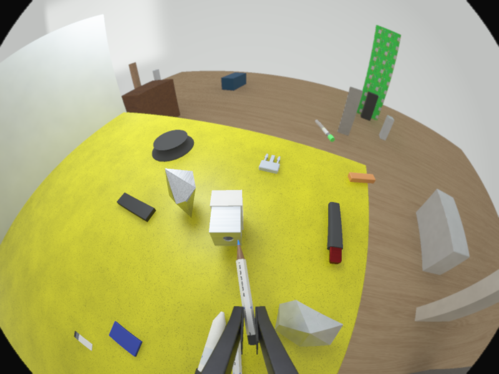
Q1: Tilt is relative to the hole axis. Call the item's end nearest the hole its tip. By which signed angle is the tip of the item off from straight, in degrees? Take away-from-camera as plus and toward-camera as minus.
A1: -4.3°

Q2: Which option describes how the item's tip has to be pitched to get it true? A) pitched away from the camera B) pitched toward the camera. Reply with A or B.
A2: A

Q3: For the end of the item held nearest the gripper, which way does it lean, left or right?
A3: right

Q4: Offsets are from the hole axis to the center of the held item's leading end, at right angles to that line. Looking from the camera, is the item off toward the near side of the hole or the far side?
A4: Near side

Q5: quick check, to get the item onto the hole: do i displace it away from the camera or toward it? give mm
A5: away from the camera, 9 mm

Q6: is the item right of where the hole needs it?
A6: yes

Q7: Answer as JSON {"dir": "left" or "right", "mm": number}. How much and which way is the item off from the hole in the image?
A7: {"dir": "right", "mm": 9}
